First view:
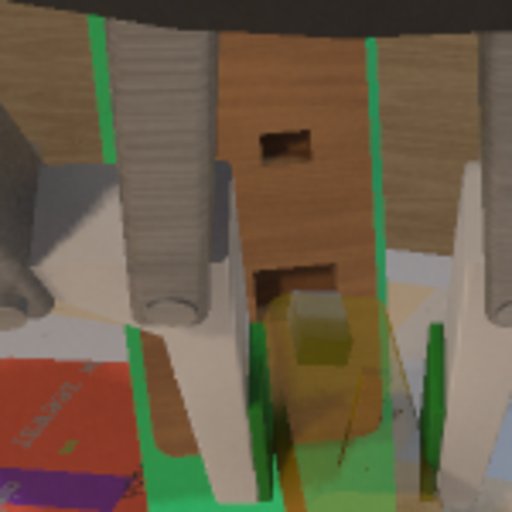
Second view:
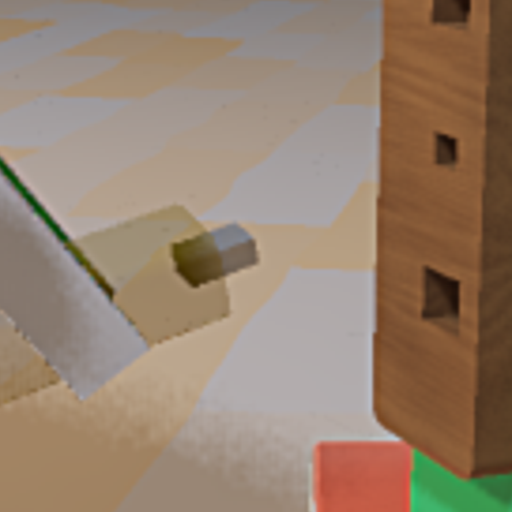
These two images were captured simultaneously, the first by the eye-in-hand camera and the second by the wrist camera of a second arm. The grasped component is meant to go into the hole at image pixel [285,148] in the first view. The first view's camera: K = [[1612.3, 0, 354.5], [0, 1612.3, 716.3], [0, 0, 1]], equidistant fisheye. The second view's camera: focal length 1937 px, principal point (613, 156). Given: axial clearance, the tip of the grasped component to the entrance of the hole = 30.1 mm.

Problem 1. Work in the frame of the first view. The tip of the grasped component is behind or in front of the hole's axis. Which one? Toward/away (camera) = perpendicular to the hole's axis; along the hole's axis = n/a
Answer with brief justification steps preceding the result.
The first view: tip at (313, 303), hole at (285, 148)
The second view: tip at (247, 242), hole at (445, 151)
Let g be the gap along the axis, d the offset away from the first view's camera, and s the offset to the right in the first view
s ≈ -2.3 mm
In the first view it looks 20.0 mm out along the axis: 0.31 g + 0.95 d + 0.02 s = 20.0
In the second view it looks 27.9 mm out along the axis: 0.9 g - 0.01 d - 0.44 s = 27.9
Solving: g = 30.0 mm, d = 11.3 mm
=> Behind
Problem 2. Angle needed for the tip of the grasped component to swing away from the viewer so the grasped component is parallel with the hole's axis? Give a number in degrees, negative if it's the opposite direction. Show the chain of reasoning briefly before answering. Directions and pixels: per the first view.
If it were straight, the grasped component would be seen about 23° from end-on
It's seen about 40° from end-on
Its back end leans 40 - 23 = 17° away from the viewer, so its tip points toward the viewer
=> 17
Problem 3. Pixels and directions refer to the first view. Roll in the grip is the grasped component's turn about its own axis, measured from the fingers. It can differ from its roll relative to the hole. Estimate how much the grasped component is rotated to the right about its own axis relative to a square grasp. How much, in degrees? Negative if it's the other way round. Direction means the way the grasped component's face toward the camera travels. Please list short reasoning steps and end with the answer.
Across its tip, its midline runs from (289, 302) to (337, 304)
Square in the fingers, that would run from (289, 306) to (337, 301)
So it's rolled about 10° to the right
=> 10
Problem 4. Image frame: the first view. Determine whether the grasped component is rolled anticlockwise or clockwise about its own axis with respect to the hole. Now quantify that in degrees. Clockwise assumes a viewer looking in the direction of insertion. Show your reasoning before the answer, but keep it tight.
Across its tip, its midline runs from (289, 302) to (337, 304)
Matched to the hole, that would run from (289, 306) to (337, 300)
So it's rolled about 11° clockwise
=> Clockwise, 11°
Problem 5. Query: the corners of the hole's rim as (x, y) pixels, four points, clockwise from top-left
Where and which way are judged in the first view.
(259, 134), (310, 129), (312, 162), (261, 167)
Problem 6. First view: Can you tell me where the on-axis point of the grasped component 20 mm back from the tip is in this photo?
(338, 408)
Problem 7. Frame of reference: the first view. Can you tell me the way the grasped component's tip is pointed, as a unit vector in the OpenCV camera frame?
[-0.16, -0.79, 0.58]
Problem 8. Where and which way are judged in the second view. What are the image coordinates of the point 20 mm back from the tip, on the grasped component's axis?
(111, 292)
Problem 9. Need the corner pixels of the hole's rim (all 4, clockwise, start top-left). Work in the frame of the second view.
(435, 131), (457, 138), (456, 172), (434, 164)
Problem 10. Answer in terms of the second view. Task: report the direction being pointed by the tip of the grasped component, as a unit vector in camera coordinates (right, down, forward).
[0.82, -0.32, 0.48]
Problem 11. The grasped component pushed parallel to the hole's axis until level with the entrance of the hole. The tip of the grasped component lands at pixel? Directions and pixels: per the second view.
(443, 228)
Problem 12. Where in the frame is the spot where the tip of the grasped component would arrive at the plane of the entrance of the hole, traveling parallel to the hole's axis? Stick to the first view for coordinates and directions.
(291, 224)
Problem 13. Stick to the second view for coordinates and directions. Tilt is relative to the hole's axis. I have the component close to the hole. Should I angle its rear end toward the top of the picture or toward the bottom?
Top
